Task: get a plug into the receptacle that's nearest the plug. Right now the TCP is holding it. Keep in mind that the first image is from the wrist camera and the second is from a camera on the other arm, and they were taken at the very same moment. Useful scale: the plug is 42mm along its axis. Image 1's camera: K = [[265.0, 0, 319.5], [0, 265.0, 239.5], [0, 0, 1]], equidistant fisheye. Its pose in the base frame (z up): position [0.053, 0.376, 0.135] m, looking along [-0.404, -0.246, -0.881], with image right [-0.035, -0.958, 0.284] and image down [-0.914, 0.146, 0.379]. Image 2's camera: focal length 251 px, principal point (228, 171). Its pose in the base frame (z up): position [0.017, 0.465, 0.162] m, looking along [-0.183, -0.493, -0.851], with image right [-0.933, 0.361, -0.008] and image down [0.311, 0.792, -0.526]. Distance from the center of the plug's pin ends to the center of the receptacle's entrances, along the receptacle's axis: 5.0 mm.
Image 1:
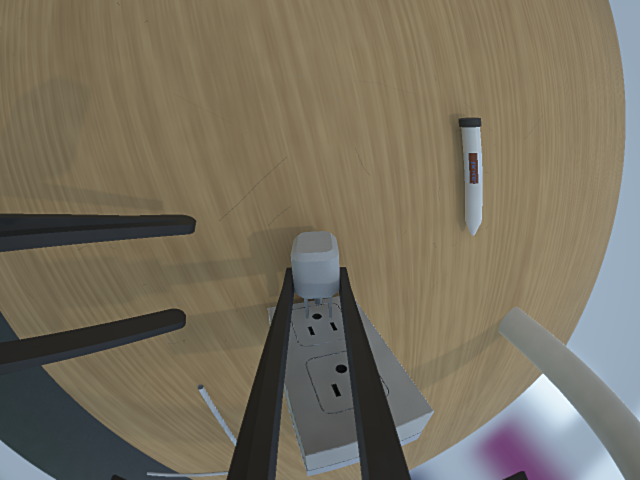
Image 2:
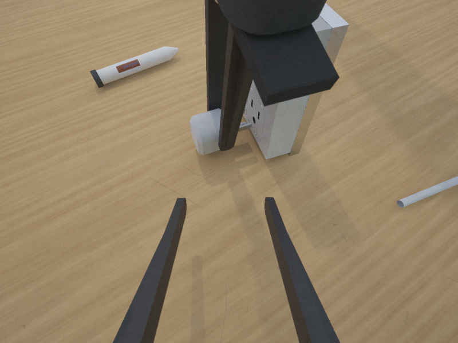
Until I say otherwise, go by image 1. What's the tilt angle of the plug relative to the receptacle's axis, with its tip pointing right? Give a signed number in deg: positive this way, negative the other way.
3
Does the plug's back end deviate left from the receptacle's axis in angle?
Yes
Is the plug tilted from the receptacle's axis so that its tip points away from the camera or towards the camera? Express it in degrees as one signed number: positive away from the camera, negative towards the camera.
0
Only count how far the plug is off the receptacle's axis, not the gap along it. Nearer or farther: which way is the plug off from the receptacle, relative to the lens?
Farther
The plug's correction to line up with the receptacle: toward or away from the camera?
Toward
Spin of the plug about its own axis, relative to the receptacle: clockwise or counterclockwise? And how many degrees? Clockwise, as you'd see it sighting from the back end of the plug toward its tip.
Clockwise, 16°
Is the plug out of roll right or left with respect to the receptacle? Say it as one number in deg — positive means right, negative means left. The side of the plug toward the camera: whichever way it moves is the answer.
-16
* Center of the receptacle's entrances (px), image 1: (319, 322)
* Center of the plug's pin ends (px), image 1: (318, 309)
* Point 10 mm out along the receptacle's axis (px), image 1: (319, 308)
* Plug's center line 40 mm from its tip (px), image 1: (314, 245)
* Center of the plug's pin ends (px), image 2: (247, 120)
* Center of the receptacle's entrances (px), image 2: (254, 114)
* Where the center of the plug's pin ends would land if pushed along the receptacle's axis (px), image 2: (253, 119)
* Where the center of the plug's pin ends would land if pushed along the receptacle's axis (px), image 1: (318, 315)
